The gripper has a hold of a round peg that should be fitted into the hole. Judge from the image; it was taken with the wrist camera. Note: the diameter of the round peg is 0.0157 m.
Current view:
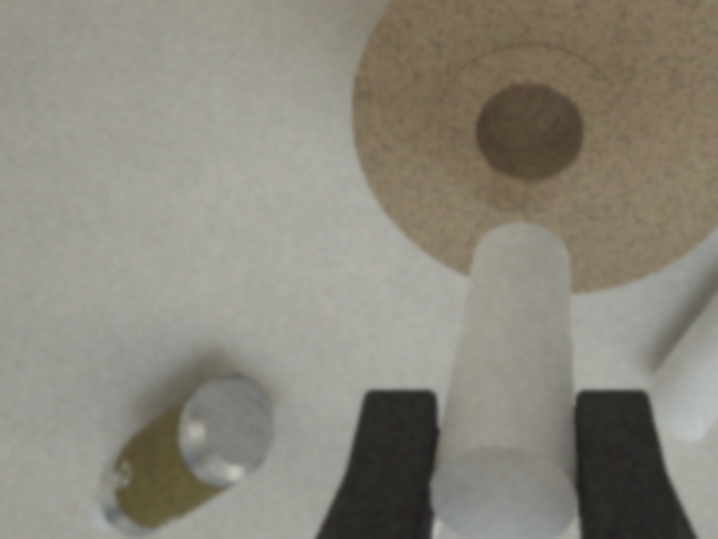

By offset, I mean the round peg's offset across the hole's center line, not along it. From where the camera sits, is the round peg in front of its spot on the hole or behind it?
behind

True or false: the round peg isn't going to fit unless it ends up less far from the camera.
True

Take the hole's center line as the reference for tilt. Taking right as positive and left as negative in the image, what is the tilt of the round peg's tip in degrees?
2°

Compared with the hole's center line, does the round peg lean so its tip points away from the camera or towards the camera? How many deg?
away, 1 deg

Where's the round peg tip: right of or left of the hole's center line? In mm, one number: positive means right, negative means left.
-1.1

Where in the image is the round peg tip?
x=521, y=263

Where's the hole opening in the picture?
x=529, y=134

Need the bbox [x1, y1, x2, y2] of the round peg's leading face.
[473, 222, 569, 301]

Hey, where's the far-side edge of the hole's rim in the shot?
x=528, y=181

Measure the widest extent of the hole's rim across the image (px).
109 px

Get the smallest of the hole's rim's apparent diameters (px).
96 px

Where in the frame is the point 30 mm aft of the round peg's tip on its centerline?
x=508, y=432

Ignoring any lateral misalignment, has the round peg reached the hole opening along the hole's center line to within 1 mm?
no

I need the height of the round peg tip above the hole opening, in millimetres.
18.2 mm

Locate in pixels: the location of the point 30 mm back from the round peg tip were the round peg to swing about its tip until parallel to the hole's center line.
x=517, y=435

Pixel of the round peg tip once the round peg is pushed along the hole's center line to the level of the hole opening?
x=522, y=198

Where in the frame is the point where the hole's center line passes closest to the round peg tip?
x=529, y=191
